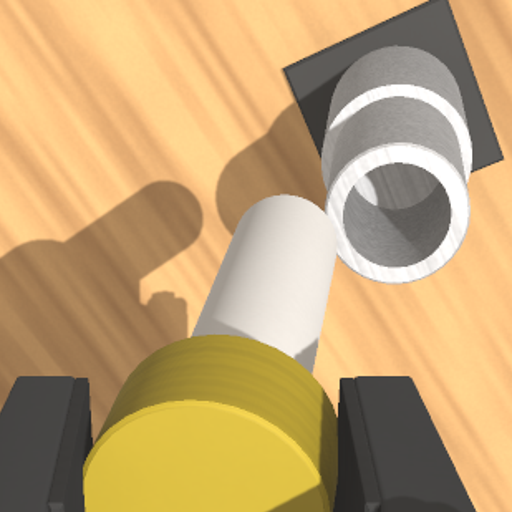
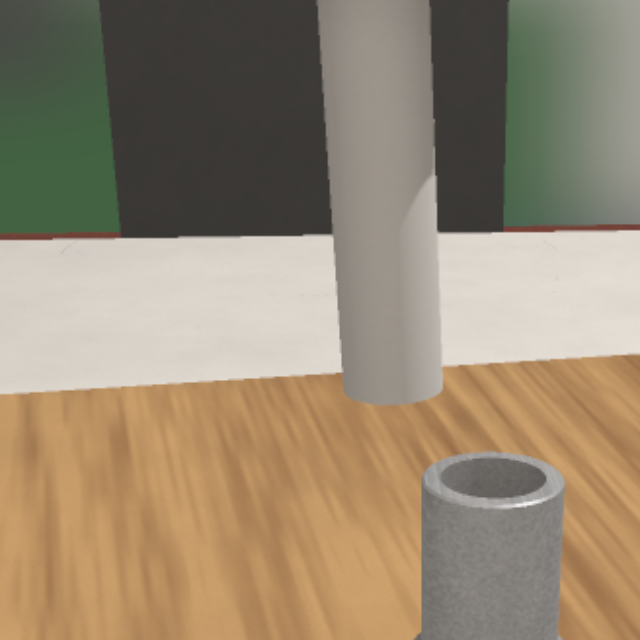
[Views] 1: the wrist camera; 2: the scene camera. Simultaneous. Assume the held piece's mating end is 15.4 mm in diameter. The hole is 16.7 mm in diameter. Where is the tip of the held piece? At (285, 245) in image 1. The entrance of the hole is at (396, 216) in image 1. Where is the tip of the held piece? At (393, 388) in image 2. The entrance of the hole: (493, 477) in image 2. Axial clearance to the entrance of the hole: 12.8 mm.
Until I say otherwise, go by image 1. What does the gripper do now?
Shift the held piece 16.3 mm to the right and 1.8 mm nearer to the camera. Then guide it straight in.
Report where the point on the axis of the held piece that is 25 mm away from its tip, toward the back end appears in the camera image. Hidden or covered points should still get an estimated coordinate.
(264, 312)
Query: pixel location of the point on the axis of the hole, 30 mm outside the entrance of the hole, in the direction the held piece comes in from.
(397, 285)
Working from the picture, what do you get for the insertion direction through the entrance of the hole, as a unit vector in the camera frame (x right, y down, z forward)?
[0.12, -0.51, 0.85]
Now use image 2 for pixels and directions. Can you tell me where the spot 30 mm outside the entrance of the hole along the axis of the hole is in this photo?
(497, 289)
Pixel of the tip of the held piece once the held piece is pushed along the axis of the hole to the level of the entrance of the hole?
(394, 464)
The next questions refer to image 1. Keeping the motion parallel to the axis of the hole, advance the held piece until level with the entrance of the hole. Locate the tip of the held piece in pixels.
(291, 218)
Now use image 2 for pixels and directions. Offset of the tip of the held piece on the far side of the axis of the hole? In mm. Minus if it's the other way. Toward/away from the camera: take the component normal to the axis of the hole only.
4.8
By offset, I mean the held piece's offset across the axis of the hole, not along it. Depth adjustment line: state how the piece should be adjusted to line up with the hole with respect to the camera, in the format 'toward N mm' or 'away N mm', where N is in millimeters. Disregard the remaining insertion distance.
toward 4.8 mm
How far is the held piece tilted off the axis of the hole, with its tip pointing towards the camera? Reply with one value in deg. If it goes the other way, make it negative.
0
